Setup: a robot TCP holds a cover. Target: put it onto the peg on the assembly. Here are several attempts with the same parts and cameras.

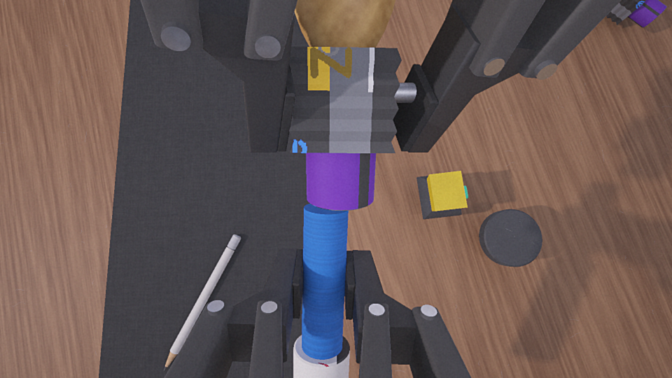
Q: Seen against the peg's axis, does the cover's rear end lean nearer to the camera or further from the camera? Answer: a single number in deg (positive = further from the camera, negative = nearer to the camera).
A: -6
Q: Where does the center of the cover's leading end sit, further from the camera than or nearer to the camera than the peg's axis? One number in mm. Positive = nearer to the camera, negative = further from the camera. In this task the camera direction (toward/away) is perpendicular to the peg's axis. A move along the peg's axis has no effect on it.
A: 15.1
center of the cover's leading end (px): x=340, y=198
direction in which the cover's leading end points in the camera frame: [-0.01, 0.95, 0.32]

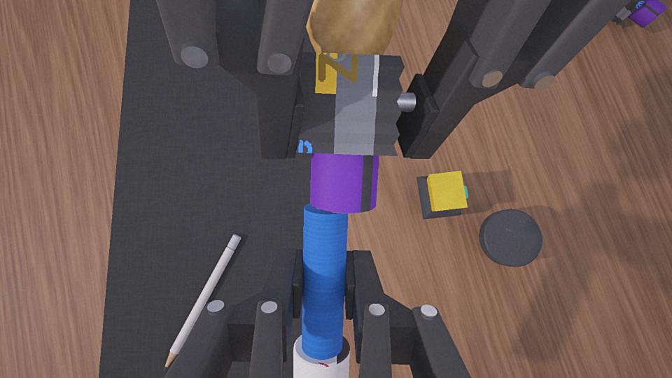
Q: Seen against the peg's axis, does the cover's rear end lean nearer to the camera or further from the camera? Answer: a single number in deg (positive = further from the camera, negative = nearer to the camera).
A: 0
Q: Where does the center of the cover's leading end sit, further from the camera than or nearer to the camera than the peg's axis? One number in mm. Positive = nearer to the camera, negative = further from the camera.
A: 13.9
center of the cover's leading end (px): x=343, y=204
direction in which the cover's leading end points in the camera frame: [-0.04, 0.97, 0.22]

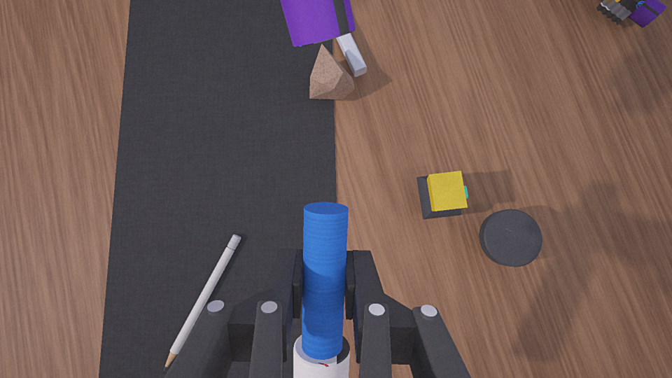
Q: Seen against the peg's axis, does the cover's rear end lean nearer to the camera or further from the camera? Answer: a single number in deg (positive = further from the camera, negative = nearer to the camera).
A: -16
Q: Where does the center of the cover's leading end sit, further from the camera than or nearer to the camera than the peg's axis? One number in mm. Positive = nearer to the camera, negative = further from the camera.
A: 0.2
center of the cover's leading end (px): x=324, y=37
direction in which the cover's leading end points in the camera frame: [0.24, 0.85, 0.48]

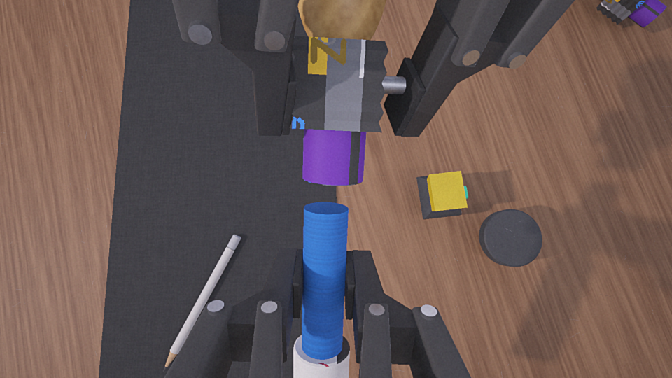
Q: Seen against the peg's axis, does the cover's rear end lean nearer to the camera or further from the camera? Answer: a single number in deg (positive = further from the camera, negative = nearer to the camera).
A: -1
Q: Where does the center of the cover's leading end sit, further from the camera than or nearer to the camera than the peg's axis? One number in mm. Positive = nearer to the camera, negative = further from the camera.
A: 3.1
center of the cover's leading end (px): x=332, y=179
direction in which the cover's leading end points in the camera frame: [-0.05, 0.97, 0.23]

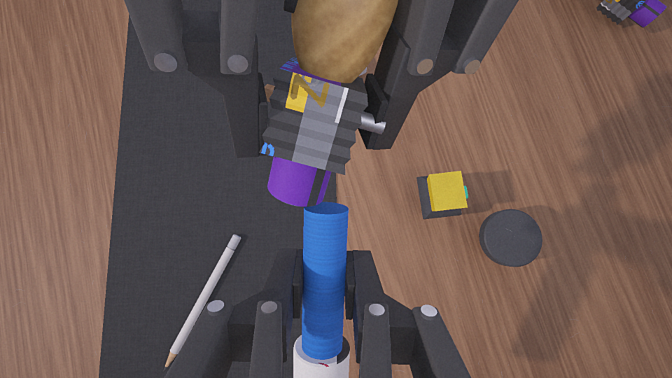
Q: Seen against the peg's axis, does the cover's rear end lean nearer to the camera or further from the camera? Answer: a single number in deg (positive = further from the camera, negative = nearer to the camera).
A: -16
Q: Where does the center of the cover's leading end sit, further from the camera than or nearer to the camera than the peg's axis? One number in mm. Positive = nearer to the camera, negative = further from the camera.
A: -3.7
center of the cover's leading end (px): x=295, y=191
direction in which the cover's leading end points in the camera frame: [-0.27, 0.85, 0.45]
